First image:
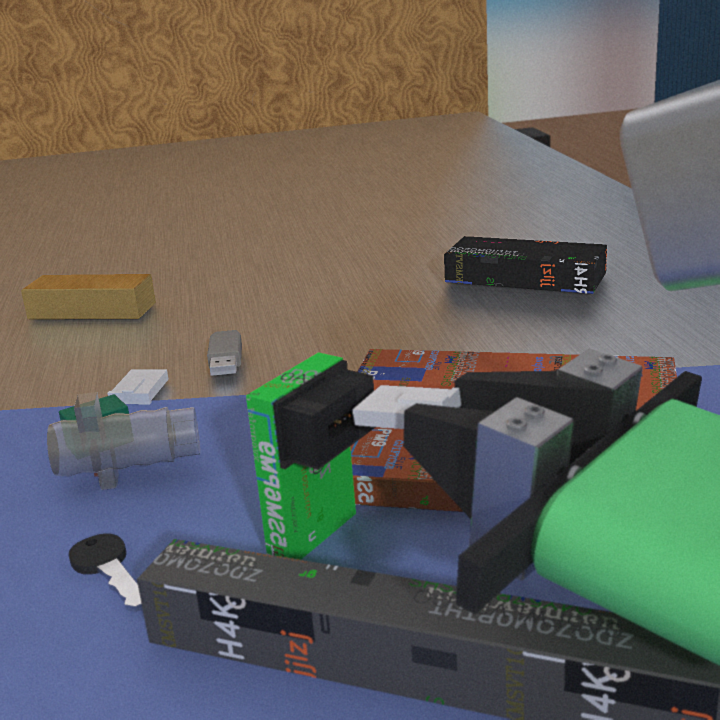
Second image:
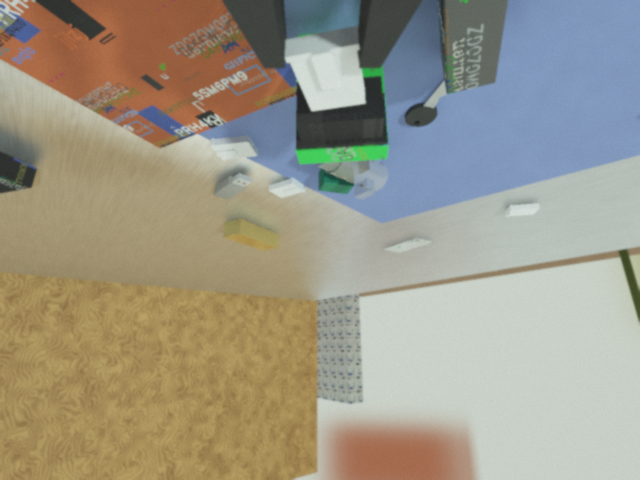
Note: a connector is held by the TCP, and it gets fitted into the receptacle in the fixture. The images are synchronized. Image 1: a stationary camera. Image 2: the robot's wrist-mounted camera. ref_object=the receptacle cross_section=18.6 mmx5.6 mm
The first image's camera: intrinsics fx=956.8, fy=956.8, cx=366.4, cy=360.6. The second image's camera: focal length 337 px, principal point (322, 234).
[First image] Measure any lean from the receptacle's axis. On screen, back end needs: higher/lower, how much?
Lower, 9°

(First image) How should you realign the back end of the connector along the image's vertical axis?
Tilt it down

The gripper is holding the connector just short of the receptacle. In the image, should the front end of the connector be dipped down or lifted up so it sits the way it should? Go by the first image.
up

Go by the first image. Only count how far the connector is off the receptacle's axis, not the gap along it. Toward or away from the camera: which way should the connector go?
Away from the camera

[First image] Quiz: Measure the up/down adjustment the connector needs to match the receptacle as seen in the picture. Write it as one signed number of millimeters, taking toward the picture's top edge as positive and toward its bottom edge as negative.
-6.6 mm

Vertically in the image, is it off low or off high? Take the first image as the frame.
High

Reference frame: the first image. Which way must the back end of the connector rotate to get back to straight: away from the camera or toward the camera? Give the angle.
Toward the camera, 2°

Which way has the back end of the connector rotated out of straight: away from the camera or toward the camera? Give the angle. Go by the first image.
Away from the camera, 2°

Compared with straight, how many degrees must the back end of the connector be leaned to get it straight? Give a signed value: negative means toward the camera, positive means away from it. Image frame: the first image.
-2°
